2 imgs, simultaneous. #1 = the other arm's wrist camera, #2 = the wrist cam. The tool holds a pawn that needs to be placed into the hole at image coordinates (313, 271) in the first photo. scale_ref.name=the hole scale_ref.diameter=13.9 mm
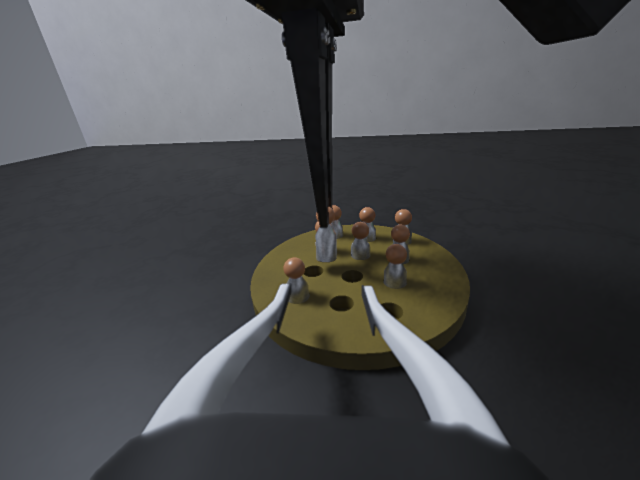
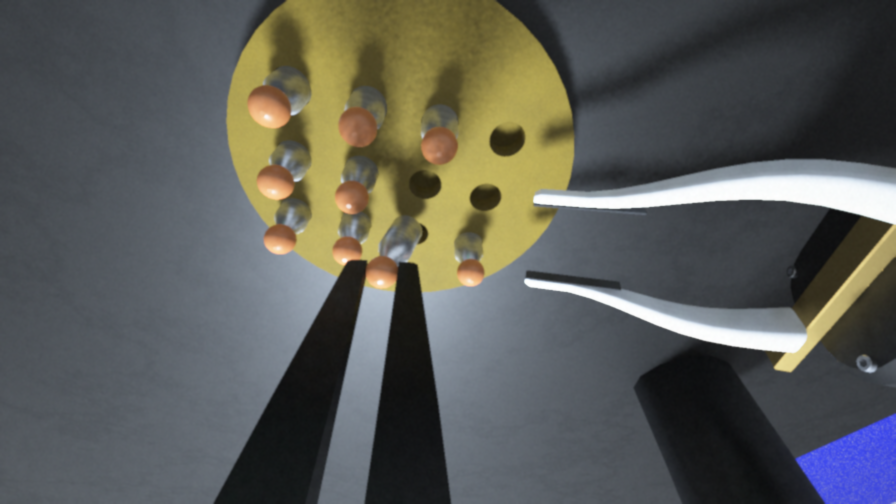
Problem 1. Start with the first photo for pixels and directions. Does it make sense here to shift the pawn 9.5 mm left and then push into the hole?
No. Tilt the pawn's tail end 3.4° left and 14.3° toward the camera, pivoting on its leading end. Then make that move, and push it straight in.
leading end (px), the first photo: [326, 259]
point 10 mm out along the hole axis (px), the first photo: [311, 258]
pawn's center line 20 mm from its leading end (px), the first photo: [325, 229]
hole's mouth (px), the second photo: [413, 233]
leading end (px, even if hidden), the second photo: [407, 227]
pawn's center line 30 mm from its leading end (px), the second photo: [381, 273]
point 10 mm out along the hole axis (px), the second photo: [412, 247]
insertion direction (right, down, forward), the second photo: [0.00, -0.65, 0.76]
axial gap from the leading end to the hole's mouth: 7.9 mm
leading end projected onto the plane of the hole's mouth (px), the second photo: [409, 217]
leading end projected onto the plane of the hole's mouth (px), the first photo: [327, 269]
